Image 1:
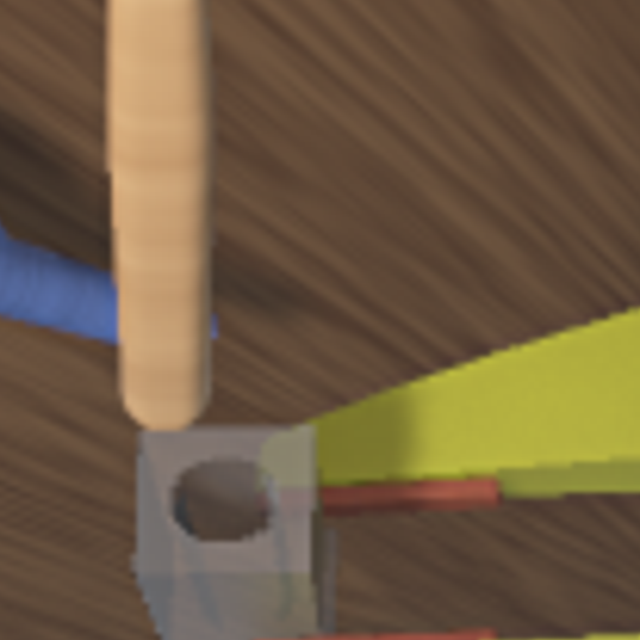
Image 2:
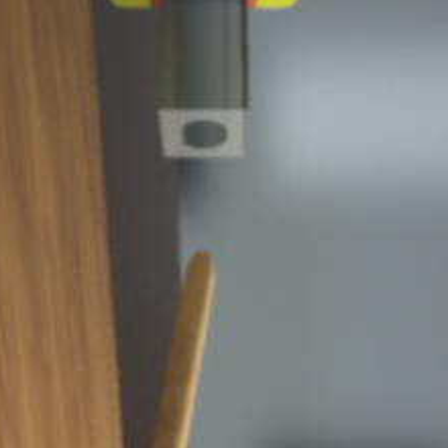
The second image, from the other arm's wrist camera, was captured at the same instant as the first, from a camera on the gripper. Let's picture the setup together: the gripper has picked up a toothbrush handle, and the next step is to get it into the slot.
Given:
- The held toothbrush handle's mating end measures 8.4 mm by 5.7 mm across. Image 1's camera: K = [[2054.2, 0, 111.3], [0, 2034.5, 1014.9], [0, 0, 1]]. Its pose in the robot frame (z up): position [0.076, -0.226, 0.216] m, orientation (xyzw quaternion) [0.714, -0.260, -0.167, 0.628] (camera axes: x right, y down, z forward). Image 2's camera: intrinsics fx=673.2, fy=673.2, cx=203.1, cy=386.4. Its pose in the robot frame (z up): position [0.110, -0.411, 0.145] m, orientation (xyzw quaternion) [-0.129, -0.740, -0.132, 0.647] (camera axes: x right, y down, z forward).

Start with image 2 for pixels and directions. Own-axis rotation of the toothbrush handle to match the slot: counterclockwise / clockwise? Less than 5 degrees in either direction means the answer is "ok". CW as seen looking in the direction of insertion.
ok

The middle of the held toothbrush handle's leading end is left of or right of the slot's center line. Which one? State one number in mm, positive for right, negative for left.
-0.1

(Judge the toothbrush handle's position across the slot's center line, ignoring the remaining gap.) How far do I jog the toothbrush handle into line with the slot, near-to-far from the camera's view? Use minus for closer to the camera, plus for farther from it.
-3.7 mm

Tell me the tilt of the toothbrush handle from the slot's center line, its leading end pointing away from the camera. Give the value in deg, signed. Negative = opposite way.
+6
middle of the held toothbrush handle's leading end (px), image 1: (166, 416)
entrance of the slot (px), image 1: (224, 500)
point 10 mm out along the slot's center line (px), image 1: (216, 466)
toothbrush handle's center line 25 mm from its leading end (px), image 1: (163, 259)
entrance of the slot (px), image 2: (203, 135)
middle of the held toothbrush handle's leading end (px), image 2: (203, 256)
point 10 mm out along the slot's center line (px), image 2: (203, 183)
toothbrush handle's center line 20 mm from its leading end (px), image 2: (186, 351)
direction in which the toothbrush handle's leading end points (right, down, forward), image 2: [0.17, -0.96, 0.21]
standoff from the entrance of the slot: 23.5 mm
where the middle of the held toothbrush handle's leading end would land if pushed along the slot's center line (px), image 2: (203, 143)
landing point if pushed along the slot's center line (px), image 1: (190, 500)

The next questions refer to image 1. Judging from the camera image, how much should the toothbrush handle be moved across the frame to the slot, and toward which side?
3.5 mm toward the right
